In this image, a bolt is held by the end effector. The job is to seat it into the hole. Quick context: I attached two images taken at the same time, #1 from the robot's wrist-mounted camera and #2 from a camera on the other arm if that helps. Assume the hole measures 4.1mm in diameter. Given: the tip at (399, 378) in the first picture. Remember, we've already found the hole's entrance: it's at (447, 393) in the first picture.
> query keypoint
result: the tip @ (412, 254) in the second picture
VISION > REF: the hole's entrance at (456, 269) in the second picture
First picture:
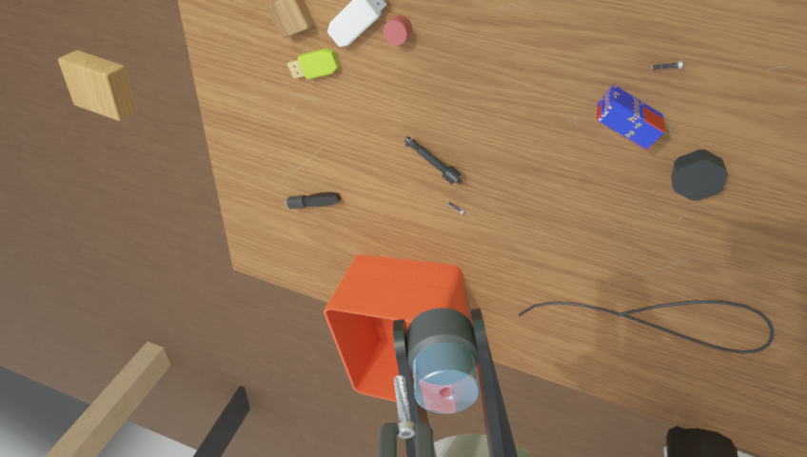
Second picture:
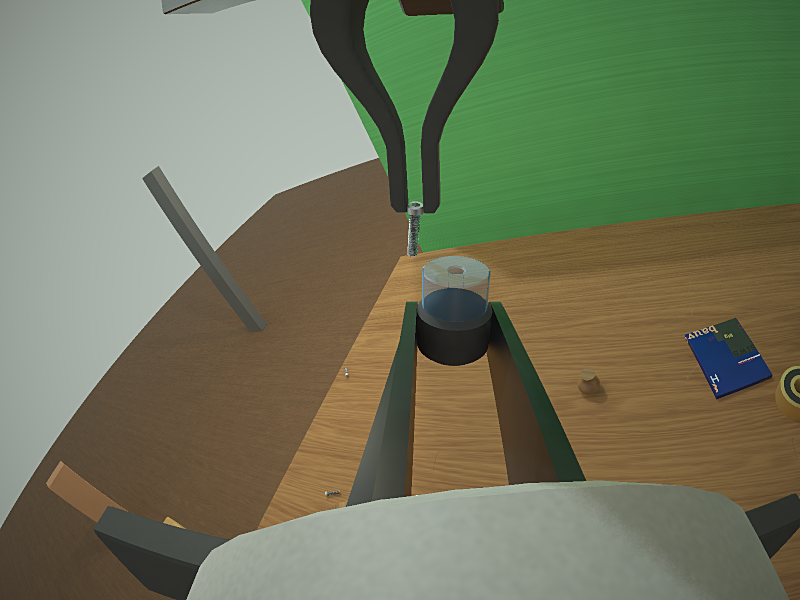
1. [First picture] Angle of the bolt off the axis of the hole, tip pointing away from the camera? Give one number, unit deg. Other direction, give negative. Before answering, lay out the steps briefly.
Tip at (399, 378)
10 mm back along its center line: (403, 412)
If it were straight, that would be at (399, 409)
The difference has a component of 3.5 px away from the camera
At about 2.57 px/mm, that's 3.5 / 2.57 = 1.4 mm
Its rear end leans asin(1.4 / 10) = 8° that way, so its tip points toward the camera
So: -8
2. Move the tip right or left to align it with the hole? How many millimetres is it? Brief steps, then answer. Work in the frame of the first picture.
Tip at (399, 378), hole at (447, 393)
Gap along the axis ≈ 0.4 mm
Pushed straight in, it lands at (399, 377)
Its miss has a component of 46.6 px left
Scale that way ≈ 3.63 px/mm
Offset = 46.6 / 3.63 = 12.8 mm
So: 12.8 mm right
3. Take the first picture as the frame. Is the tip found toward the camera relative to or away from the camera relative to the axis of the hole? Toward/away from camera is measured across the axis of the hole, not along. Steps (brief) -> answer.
The first picture: tip at (399, 378), hole at (447, 393)
The second picture: tip at (412, 254), hole at (456, 269)
Let g be the gap along the axis, d the offset away from the first picture's camera, and s the offset to the right in the first picture
s ≈ -12.8 mm
In the first picture it looks -5.1 mm out along the axis: 0.78 g + 0.63 d + 0.04 s = -5.1
In the second picture it looks 3.9 mm out along the axis: 0.89 g - 0.45 d - 0.01 s = 3.9
Solving: g = 0.3 mm, d = -7.7 mm
So: toward
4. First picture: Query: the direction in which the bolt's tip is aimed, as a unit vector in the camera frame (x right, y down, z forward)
[-0.12, -0.62, 0.77]
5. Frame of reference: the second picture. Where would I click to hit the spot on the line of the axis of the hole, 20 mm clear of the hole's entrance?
(458, 197)
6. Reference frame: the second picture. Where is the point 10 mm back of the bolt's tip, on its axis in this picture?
(414, 223)
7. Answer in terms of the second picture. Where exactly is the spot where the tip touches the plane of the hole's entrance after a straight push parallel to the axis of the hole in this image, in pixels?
(412, 255)
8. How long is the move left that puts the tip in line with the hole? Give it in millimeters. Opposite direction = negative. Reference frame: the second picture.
-12.1
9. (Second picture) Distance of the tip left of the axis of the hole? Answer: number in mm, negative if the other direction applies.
+12.1
